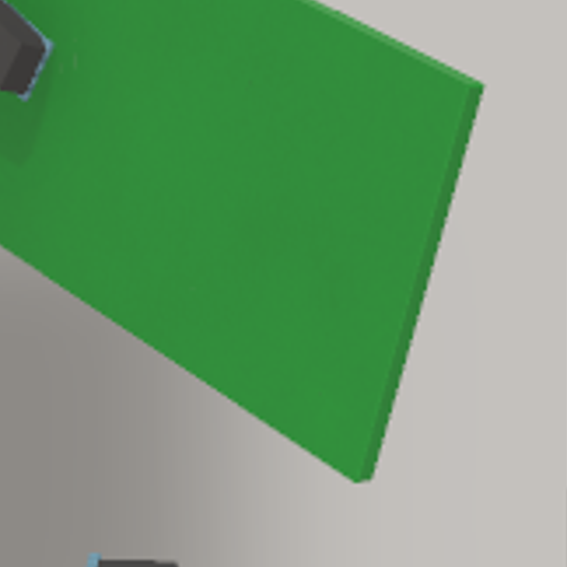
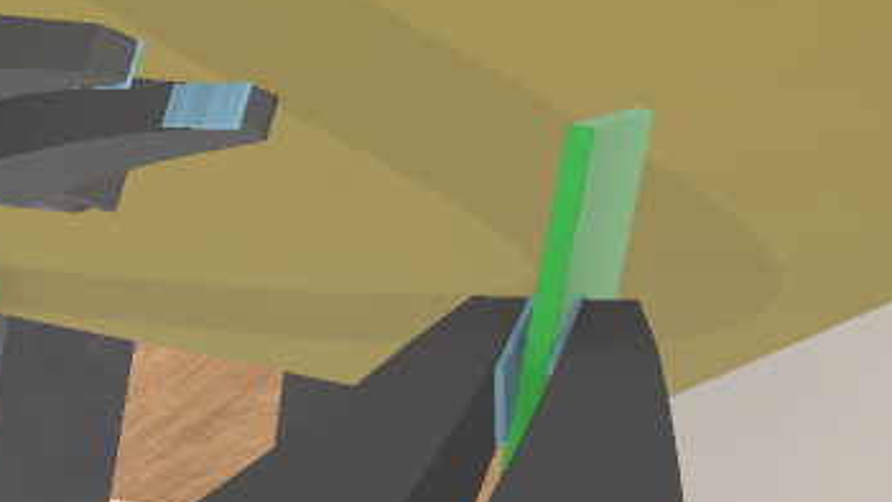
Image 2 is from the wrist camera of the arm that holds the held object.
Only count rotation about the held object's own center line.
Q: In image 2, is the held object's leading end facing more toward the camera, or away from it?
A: Away

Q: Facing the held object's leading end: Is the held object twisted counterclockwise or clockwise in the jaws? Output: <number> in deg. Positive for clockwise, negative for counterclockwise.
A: -10

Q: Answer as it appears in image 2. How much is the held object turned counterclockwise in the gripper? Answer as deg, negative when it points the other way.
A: -10

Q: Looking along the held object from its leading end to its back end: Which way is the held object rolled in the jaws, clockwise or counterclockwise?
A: Counterclockwise
